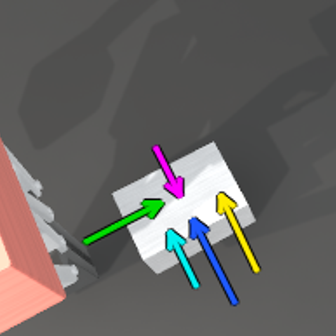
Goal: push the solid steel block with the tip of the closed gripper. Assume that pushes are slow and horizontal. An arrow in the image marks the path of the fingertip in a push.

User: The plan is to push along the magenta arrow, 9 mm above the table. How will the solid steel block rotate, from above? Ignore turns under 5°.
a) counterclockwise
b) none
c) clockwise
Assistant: b
